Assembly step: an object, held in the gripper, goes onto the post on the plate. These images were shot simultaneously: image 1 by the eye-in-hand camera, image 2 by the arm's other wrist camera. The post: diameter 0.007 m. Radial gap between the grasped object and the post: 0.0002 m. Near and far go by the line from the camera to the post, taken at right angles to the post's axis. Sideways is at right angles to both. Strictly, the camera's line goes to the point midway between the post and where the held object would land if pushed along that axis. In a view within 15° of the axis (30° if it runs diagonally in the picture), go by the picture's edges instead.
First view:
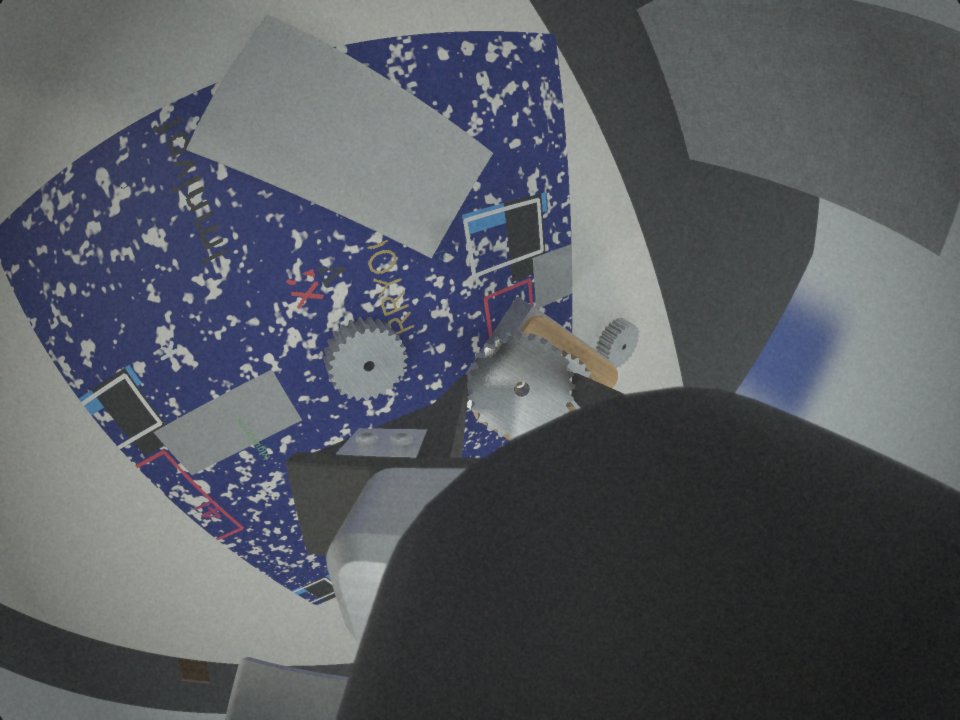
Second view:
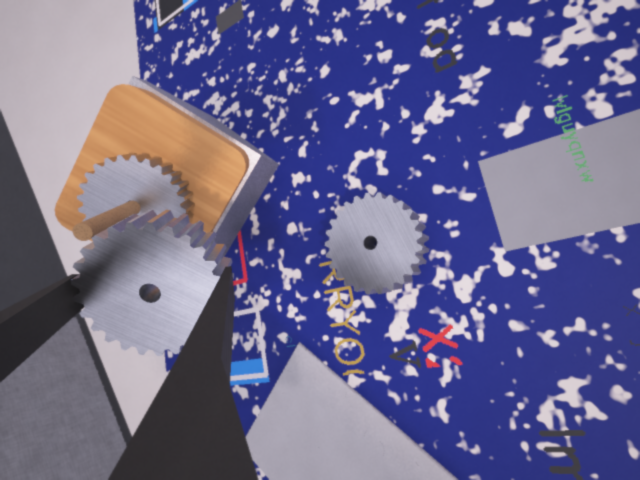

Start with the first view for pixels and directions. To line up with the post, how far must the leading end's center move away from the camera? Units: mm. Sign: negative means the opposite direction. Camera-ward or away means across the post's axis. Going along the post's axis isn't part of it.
29

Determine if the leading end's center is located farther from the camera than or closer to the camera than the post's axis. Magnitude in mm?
29 mm closer

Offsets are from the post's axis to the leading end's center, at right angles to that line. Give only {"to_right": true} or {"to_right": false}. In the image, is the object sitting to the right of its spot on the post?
{"to_right": false}

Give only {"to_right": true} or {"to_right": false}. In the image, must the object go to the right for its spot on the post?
{"to_right": true}

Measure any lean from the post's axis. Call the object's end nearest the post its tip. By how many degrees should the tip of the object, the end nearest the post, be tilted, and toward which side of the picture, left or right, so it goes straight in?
2° to the right

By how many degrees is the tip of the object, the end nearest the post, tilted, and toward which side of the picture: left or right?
2° to the left
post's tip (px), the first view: [570, 412]
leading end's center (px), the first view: [518, 381]
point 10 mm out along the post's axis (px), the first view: [574, 418]
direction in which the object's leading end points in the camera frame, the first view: [0.00, -0.16, 0.99]
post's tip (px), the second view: [82, 232]
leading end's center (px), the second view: [167, 272]
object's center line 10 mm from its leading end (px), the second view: [158, 283]
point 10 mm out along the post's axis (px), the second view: [66, 240]
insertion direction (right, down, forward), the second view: [-0.10, -0.28, 0.95]
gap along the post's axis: 1 mm
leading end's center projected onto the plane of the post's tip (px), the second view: [168, 271]
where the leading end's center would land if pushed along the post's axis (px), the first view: [517, 380]
